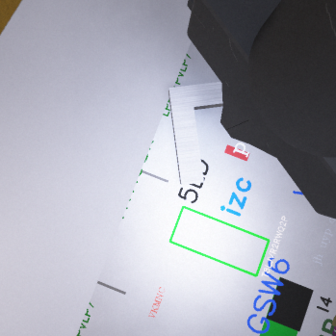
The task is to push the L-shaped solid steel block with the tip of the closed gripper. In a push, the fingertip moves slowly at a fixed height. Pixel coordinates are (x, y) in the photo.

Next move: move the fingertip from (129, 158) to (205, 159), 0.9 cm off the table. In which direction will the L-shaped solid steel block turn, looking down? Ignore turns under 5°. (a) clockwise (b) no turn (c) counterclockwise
c
